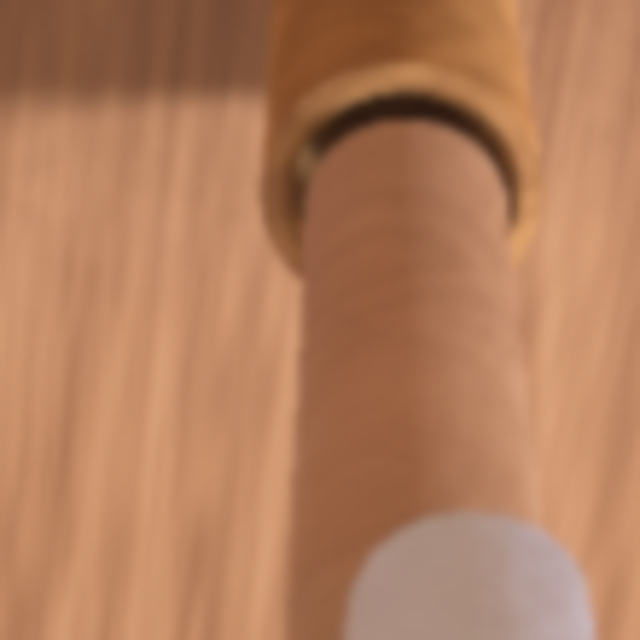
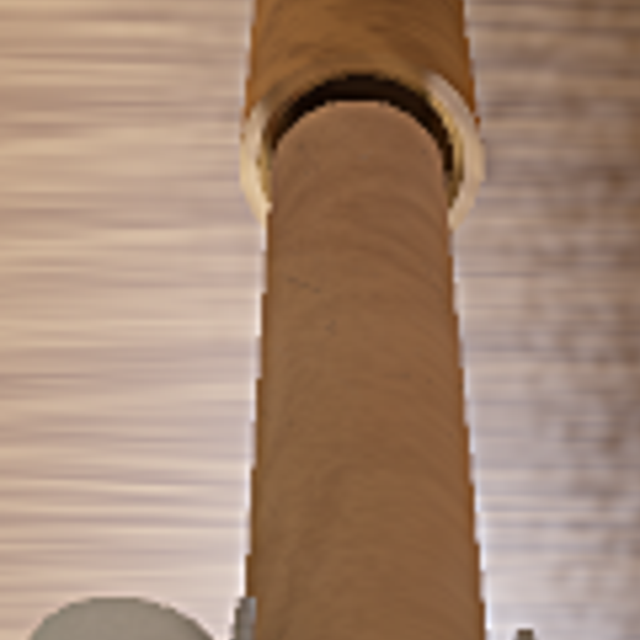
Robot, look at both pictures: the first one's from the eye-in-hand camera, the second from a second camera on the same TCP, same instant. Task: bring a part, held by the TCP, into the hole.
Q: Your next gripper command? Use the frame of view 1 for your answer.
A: It's lined up and straight, so push it straight in.
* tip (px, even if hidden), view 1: (405, 206)
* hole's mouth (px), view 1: (401, 195)
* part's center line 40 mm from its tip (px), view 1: (413, 456)
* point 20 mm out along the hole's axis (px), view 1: (405, 307)
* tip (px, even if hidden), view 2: (357, 173)
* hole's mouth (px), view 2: (361, 164)
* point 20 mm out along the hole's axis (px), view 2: (362, 263)
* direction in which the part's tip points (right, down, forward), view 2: [0.00, -0.46, 0.89]
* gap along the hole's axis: 1.2 mm
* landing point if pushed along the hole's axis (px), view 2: (357, 167)
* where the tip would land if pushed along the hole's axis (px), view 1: (404, 199)

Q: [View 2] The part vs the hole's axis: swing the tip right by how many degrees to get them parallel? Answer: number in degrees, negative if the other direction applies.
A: 0

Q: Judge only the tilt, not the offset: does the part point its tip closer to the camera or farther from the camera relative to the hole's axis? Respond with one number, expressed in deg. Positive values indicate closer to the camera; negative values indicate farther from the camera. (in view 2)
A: 0
